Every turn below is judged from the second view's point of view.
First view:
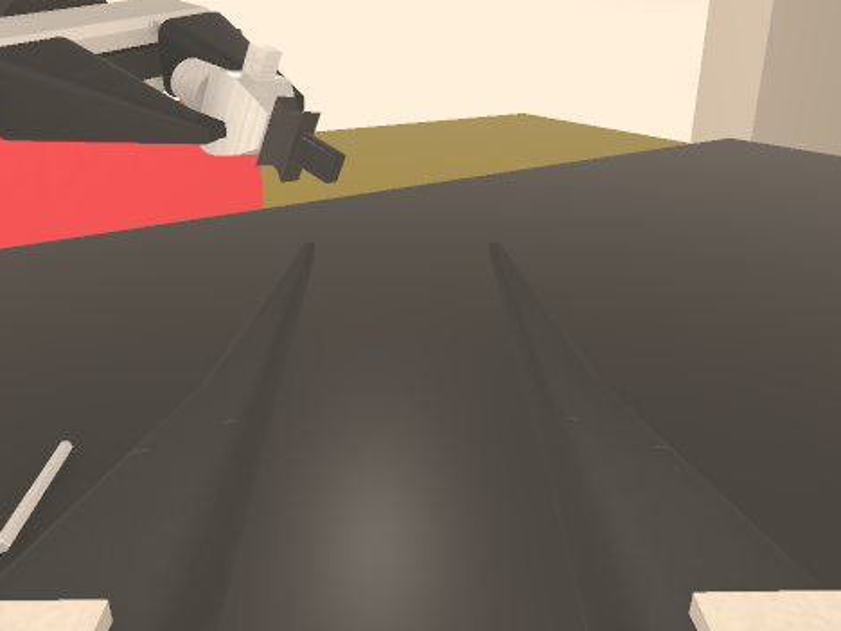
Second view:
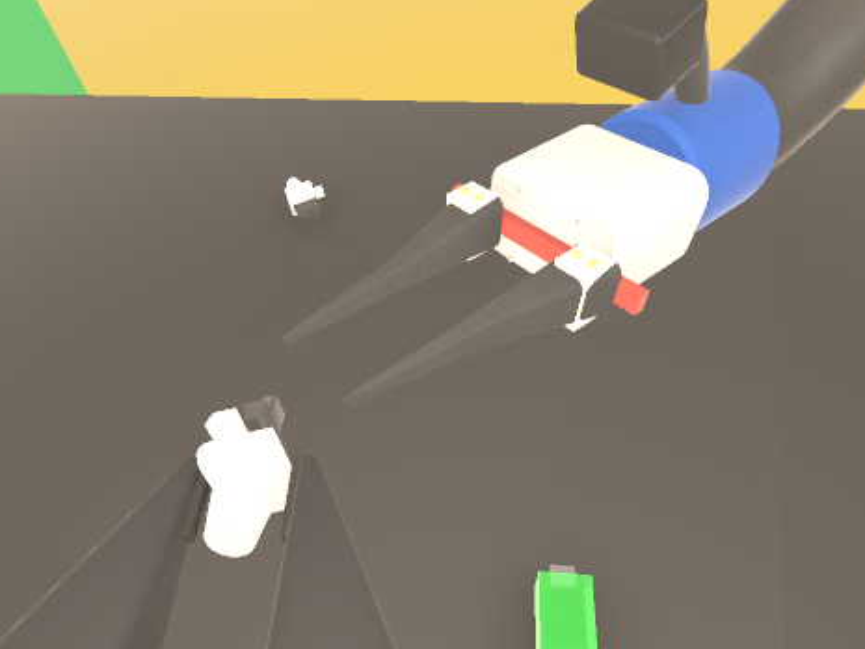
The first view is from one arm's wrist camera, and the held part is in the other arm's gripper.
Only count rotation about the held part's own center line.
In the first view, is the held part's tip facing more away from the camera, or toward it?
Toward
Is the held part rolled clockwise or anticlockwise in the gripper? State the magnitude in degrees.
16° anticlockwise
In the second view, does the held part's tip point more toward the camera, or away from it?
Away
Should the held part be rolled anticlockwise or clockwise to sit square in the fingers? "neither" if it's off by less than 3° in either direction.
Clockwise
